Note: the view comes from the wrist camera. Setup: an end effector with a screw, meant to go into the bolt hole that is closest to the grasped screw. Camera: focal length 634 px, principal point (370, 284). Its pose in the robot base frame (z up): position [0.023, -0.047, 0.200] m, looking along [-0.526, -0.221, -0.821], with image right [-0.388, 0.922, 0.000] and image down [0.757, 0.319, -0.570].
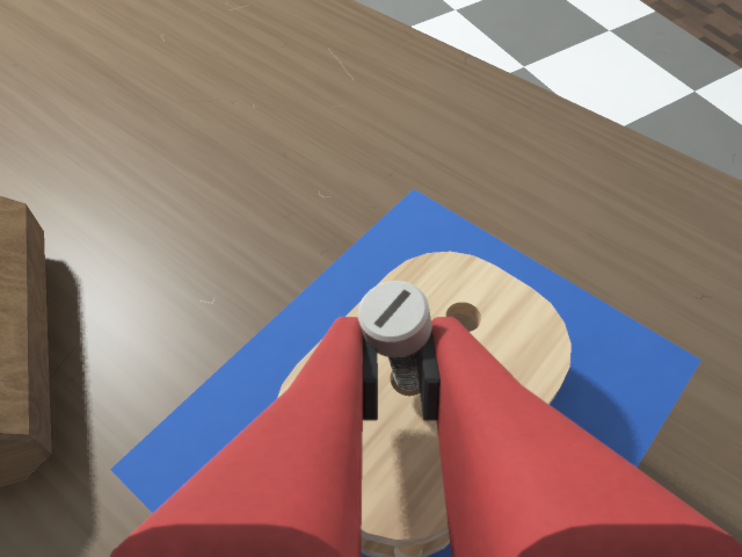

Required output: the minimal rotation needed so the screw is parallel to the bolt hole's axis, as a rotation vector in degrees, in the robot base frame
[-9, -4, 0]
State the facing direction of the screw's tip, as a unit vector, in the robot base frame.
[-0.06, 0.15, -0.99]
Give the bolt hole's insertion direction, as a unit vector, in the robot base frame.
[0.00, 0.00, -1.00]
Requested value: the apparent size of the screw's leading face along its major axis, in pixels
30
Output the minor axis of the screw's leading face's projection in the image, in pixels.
27
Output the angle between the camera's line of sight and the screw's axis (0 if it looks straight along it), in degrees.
27
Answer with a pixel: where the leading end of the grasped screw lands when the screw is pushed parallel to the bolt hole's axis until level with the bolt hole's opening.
(408, 387)
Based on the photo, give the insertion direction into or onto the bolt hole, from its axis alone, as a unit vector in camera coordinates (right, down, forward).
[0.00, 0.57, 0.82]
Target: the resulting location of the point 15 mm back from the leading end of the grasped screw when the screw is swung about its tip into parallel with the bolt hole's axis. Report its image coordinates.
(414, 337)
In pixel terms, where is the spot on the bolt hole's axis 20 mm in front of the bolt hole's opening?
(414, 325)
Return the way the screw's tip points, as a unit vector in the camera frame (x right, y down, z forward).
[0.16, 0.56, 0.81]
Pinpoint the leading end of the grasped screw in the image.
(410, 376)
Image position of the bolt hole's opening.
(409, 378)
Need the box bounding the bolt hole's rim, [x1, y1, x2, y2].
[390, 361, 427, 396]
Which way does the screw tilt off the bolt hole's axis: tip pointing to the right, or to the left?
right
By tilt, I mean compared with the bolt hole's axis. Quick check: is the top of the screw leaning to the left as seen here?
Yes.
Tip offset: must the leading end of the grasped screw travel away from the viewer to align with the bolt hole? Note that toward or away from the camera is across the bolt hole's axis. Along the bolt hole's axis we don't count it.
yes
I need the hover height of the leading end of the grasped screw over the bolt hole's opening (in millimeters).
4.4
